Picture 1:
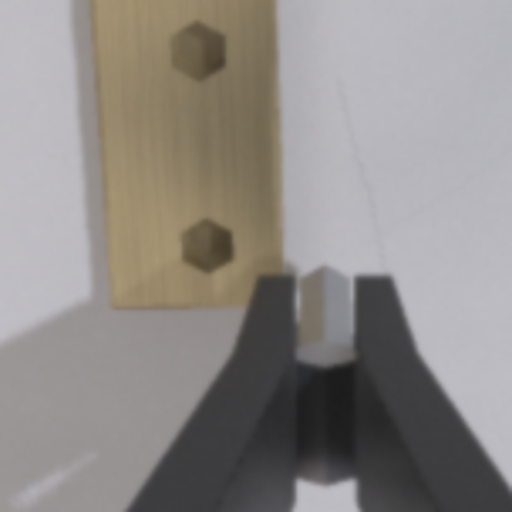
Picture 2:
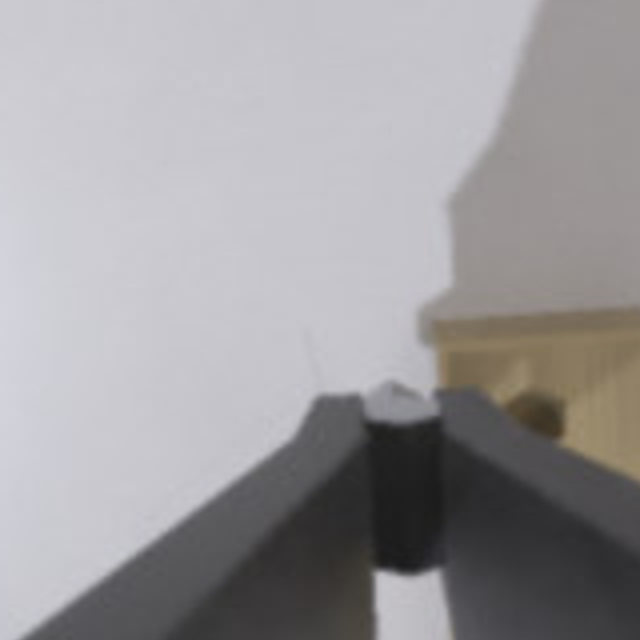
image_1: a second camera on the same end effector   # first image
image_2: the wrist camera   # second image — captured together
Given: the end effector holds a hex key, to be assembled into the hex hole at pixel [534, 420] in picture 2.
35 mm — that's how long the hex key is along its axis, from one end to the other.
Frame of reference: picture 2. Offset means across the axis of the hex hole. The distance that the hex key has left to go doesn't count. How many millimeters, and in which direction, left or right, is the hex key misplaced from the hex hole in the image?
14.7 mm, left
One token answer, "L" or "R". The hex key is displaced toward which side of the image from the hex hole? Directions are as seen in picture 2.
L
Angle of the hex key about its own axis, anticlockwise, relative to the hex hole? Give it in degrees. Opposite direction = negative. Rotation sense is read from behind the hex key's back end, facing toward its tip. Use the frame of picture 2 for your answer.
-1
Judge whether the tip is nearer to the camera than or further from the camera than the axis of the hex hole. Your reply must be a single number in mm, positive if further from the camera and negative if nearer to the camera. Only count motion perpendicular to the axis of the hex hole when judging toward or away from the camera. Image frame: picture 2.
-7.4
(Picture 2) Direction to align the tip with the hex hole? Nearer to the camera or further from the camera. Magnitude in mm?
further, 7.4 mm
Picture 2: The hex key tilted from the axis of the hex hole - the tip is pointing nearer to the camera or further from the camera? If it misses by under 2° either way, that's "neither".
neither
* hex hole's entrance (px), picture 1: (207, 246)
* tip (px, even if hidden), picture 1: (325, 290)
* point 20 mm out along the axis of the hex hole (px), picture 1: (194, 298)
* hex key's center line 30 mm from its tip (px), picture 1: (325, 380)
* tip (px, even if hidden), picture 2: (391, 410)
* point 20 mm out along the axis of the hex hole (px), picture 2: (559, 484)
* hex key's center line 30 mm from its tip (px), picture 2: (406, 518)
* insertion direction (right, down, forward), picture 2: [0.06, -0.27, 0.96]
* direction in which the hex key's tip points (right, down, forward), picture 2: [0.06, -0.27, 0.96]
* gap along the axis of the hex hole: 6.2 mm
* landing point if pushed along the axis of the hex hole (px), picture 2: (388, 393)
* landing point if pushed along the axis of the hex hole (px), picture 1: (325, 274)
